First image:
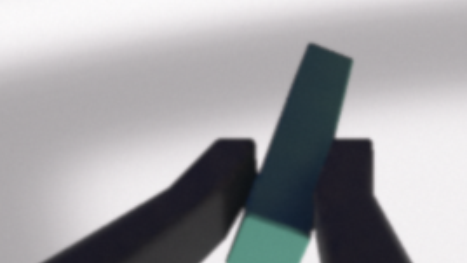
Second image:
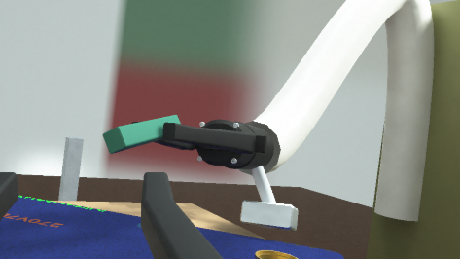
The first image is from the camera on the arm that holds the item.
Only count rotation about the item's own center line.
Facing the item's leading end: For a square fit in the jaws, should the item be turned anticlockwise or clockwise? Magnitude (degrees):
clockwise, 23.6°
